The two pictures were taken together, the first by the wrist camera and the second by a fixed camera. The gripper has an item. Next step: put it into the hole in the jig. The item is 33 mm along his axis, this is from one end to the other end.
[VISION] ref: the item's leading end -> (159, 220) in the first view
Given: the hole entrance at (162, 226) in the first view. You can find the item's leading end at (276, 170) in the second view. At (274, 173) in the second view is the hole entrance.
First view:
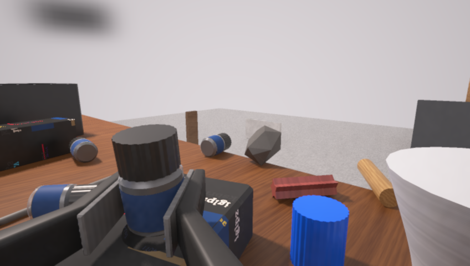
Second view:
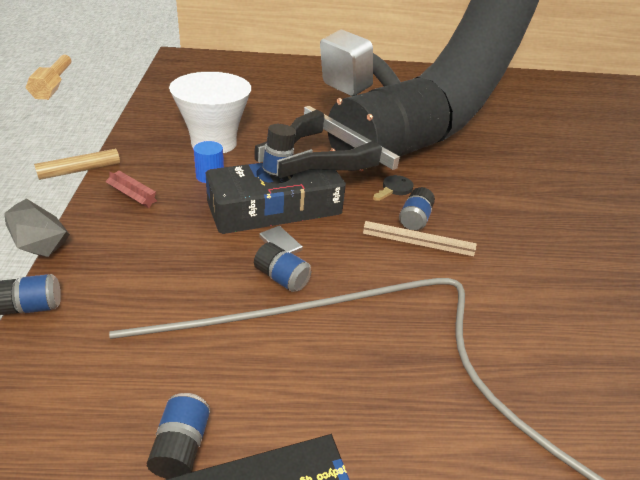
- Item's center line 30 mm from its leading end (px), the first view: (146, 142)
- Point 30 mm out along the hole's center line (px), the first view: (157, 146)
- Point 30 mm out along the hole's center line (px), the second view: (275, 137)
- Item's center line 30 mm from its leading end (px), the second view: (281, 133)
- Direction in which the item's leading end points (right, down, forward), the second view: [-0.18, 0.80, 0.57]
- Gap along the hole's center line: 3 mm
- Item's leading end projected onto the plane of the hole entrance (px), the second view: (276, 173)
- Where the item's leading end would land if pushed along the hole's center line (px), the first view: (159, 226)

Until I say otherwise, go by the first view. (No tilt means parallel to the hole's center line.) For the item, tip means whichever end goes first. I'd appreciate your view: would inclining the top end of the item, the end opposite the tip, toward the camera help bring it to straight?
No

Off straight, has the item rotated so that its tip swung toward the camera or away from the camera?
Away from the camera

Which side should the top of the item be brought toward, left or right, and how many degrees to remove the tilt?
Right, 4°

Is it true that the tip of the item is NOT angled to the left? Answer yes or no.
yes

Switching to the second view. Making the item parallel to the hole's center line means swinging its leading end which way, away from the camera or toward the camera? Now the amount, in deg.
Away, 3 degrees

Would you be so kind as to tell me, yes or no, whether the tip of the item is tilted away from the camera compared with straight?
No
